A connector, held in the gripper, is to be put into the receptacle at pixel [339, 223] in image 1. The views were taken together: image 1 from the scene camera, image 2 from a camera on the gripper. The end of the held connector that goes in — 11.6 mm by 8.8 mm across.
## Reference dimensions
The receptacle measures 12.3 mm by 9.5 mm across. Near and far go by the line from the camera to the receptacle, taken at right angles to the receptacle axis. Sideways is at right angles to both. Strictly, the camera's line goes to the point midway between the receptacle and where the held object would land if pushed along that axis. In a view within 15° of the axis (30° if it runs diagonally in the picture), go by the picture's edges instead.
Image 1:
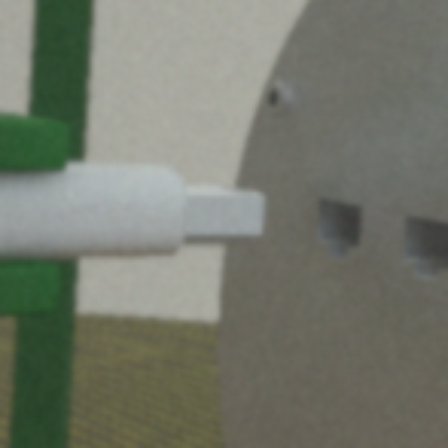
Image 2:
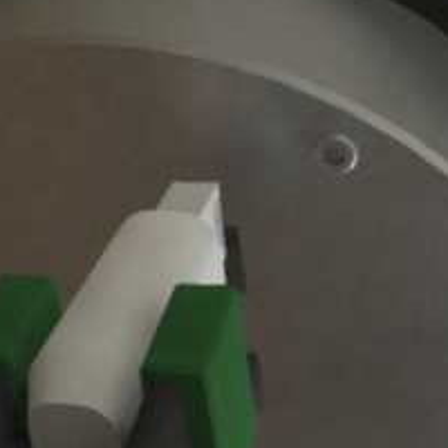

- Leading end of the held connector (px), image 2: [199, 218]
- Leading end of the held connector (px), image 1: [248, 210]
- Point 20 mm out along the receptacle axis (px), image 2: [190, 336]
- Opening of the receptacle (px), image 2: [219, 260]
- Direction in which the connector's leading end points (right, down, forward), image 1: [0.77, 0.03, 0.63]
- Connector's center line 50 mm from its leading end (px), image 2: [94, 419]
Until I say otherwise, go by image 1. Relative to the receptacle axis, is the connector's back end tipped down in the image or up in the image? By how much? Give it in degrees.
Up, 1°
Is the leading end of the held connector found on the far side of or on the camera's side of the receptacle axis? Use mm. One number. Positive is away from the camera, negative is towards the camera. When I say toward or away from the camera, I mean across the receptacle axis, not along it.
+13.0
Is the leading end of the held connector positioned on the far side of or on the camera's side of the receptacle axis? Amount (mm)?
Far side, 13.0 mm
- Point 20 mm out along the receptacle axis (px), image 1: [235, 225]
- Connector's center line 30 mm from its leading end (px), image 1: [75, 210]
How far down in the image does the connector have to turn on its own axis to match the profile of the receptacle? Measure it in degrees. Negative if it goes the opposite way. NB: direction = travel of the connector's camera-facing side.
-1
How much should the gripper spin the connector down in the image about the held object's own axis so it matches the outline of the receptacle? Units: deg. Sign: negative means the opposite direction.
-1
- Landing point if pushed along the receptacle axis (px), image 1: [295, 209]
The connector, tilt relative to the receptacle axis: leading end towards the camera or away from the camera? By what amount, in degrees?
Towards, 5°
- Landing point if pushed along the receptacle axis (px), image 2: [214, 186]
